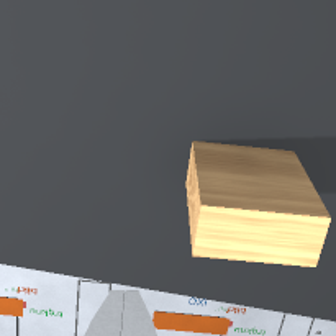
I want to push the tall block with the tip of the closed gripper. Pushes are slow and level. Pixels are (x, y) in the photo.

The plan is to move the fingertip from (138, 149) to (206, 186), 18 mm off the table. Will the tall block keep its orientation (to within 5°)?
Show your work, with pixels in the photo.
In the photo, it goes mostly right.
The center of mass is at (248, 198). Projected to the push's height, it's at (243, 180).
The push's line passes below the center of mass.
Pushing right, below the center of mass, turns it counterclockwise.
Answer: No.
